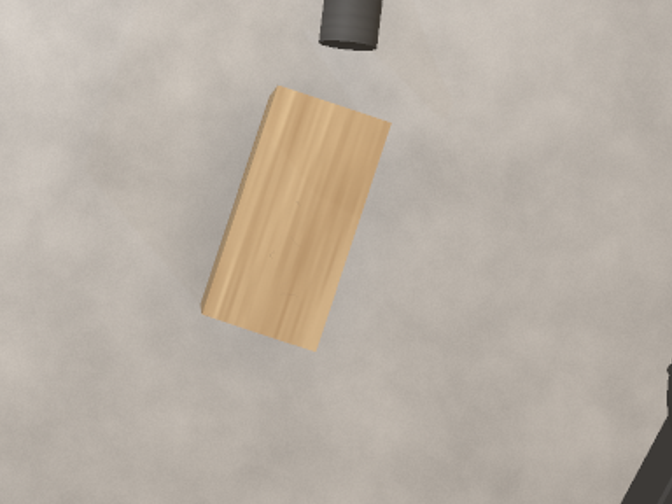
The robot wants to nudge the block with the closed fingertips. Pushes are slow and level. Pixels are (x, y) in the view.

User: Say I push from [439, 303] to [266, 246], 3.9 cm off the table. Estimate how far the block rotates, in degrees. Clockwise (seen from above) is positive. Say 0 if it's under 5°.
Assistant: 31
